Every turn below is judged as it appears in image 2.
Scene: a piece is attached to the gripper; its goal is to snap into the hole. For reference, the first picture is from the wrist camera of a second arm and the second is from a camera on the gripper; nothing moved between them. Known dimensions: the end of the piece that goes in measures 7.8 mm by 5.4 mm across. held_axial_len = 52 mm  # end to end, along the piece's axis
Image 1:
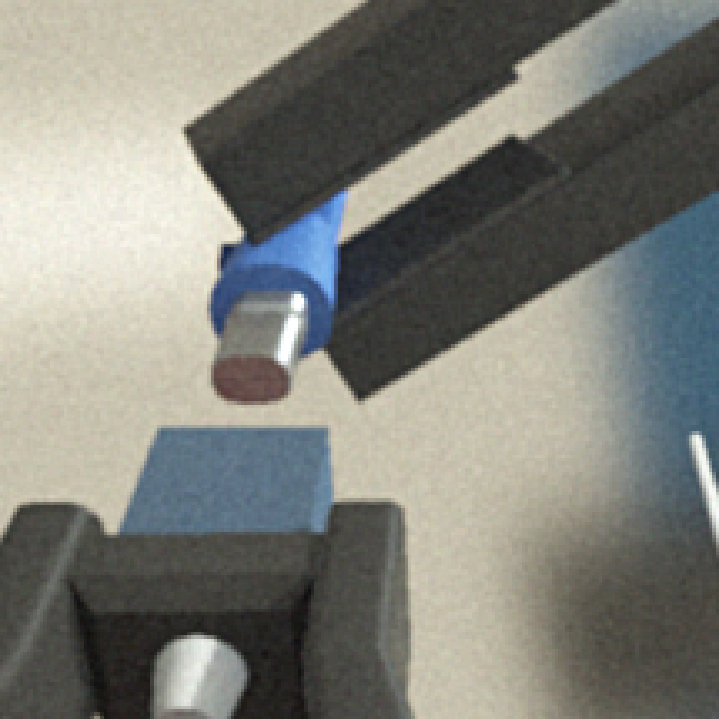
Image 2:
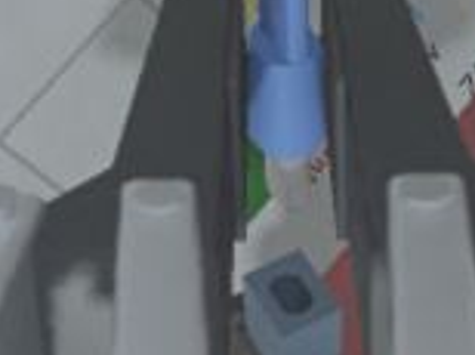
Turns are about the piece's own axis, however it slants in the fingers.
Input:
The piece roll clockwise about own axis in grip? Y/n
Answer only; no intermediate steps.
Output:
no

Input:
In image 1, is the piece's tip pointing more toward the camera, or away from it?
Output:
toward
